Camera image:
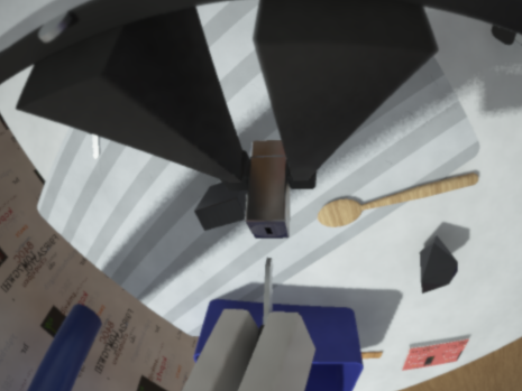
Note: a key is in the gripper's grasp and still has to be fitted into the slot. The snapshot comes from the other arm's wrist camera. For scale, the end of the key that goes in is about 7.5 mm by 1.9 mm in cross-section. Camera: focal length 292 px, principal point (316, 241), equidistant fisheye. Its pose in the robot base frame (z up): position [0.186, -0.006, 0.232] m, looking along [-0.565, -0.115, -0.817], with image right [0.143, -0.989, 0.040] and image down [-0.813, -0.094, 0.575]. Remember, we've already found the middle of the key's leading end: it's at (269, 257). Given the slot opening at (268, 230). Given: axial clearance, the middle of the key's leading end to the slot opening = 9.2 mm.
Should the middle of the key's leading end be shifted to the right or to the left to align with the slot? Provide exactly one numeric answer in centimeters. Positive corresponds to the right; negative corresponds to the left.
-0.1

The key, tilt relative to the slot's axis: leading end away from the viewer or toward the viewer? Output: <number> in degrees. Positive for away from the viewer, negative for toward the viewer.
-5

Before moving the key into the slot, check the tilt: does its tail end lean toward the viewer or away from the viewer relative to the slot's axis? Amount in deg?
5° away

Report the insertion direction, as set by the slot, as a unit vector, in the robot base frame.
[0.62, 0.07, -0.78]

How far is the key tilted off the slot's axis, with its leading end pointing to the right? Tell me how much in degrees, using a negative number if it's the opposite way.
1

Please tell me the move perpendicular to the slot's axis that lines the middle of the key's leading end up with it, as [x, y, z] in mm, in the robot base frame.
[2.9, 0.6, 2.3]

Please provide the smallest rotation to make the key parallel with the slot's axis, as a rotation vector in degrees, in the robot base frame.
[1, 5, 1]

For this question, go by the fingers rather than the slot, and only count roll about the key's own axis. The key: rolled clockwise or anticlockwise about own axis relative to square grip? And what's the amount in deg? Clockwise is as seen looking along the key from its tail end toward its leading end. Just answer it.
18° clockwise
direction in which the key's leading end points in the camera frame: [0.01, -0.98, 0.20]
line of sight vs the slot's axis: 71°
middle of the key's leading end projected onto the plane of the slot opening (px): (270, 233)
